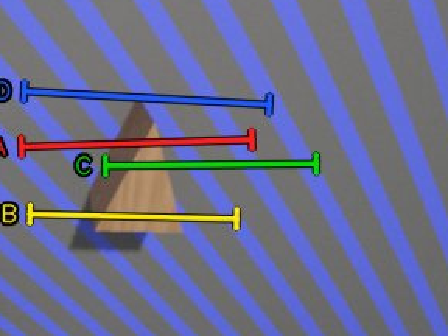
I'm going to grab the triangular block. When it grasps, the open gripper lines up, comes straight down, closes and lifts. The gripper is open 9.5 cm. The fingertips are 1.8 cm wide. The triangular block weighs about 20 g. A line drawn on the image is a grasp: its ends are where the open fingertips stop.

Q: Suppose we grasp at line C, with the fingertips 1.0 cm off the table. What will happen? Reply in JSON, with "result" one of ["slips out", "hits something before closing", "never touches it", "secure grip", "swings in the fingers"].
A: {"result": "hits something before closing"}
